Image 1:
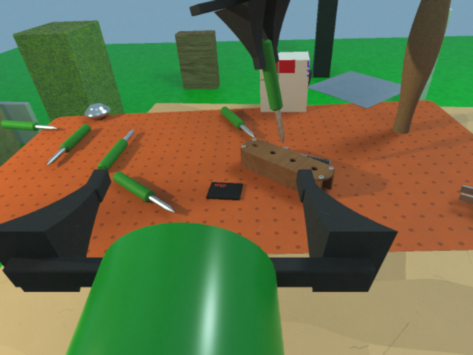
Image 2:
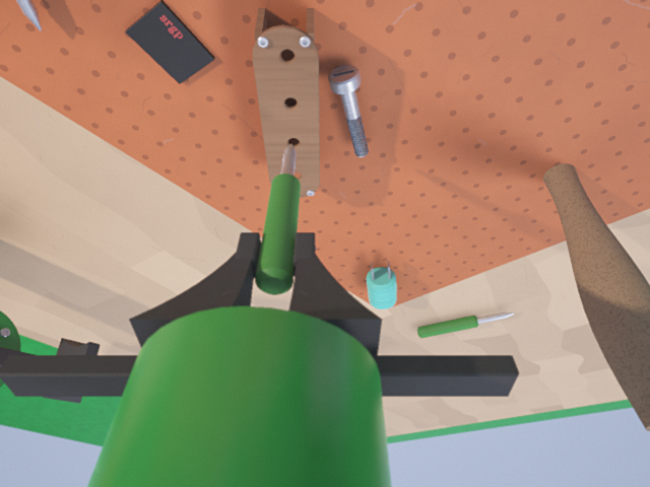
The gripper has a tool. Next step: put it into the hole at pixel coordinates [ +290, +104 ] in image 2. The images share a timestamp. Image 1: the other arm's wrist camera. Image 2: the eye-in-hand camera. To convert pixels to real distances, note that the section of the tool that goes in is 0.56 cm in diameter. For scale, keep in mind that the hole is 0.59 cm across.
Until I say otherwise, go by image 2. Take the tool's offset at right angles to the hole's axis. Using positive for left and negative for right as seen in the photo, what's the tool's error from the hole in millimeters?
-1.1 mm

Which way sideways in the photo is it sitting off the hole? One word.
right

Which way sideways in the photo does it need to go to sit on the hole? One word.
left

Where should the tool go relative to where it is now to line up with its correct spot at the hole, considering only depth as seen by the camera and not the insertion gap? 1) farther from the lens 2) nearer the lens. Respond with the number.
2

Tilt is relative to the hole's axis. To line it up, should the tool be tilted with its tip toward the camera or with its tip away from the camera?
Tilt it 13° with its tip toward the camera.

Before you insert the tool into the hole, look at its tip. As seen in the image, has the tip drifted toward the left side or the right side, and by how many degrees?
The right side, 2 degrees
